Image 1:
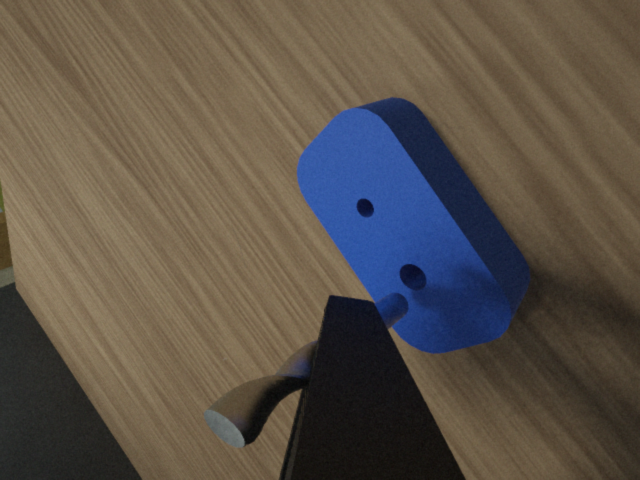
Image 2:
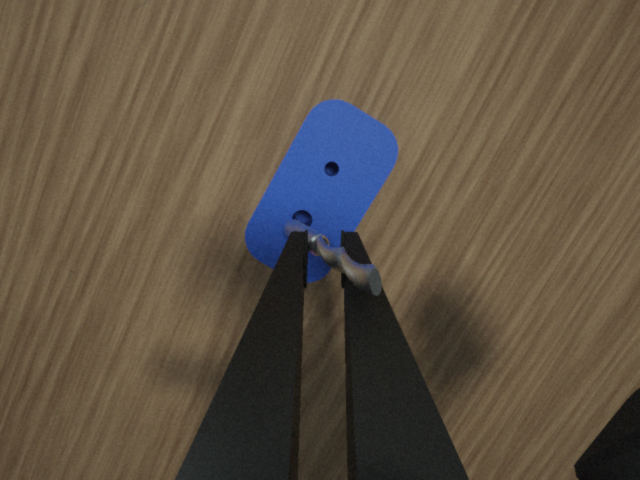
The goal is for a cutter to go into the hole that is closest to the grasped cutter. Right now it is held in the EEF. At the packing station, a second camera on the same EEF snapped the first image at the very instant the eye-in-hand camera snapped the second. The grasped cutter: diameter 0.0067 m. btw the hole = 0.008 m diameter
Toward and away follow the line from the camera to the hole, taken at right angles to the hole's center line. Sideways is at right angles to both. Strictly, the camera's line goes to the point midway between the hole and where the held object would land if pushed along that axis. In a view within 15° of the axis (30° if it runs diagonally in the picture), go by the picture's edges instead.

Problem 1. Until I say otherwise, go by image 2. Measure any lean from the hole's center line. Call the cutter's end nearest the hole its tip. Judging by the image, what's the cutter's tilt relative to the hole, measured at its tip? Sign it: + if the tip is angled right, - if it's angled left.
-22°
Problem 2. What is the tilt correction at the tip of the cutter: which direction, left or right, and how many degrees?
Right, 22°
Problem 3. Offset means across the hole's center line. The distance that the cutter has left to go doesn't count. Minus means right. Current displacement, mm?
3.0 mm
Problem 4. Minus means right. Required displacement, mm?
-3.0 mm
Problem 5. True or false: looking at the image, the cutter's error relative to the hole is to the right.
False
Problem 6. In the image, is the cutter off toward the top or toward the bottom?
Bottom
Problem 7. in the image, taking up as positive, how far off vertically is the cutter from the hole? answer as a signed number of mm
-1.2 mm
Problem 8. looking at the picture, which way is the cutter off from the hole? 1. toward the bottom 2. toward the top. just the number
1
